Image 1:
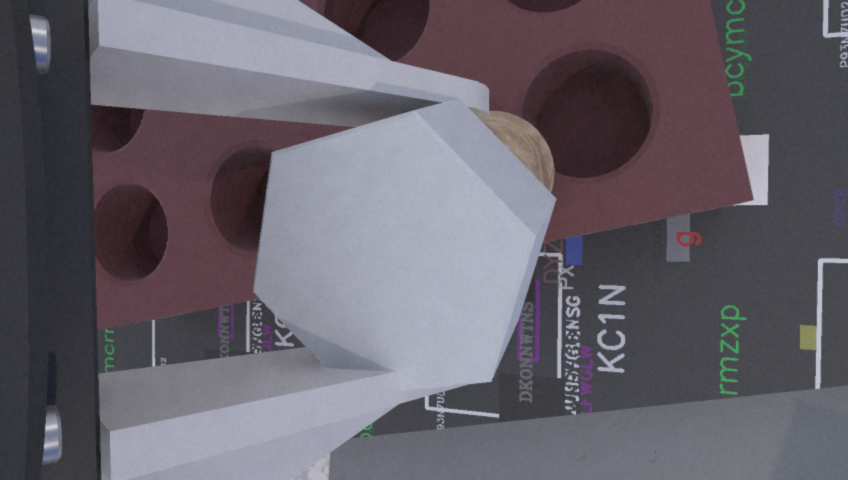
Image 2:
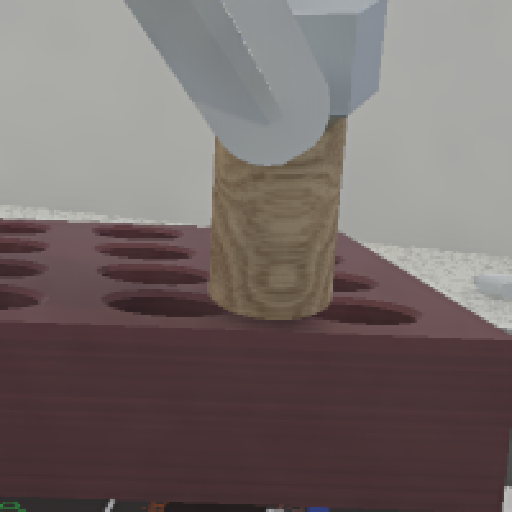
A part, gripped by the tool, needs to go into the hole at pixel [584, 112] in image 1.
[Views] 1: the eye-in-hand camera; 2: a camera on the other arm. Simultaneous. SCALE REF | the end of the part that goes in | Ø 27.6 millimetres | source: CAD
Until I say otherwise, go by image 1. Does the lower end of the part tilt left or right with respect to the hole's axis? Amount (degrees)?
0°

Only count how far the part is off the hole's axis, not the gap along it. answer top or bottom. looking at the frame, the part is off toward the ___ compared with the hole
bottom

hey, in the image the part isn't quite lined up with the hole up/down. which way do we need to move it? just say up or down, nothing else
up

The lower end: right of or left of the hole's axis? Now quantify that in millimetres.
Left, 20 mm

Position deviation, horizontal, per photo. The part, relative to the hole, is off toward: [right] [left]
Left

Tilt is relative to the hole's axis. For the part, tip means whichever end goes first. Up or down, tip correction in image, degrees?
Down 15°
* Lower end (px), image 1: (492, 172)
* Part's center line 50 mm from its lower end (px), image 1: (422, 231)
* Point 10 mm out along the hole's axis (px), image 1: (580, 104)
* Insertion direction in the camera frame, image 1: [0.32, -0.02, 0.95]
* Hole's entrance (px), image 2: (354, 309)
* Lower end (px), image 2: (269, 292)
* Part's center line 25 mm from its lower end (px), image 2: (276, 189)
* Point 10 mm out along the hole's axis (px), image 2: (357, 268)
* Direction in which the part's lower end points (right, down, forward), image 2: [0.01, 0.91, 0.41]
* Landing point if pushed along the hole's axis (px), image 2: (268, 314)
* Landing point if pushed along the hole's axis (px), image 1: (497, 174)

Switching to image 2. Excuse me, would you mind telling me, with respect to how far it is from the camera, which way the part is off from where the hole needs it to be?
Too near the camera

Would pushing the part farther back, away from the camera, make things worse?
No

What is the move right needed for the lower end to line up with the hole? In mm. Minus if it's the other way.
+19

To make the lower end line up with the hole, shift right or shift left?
Right
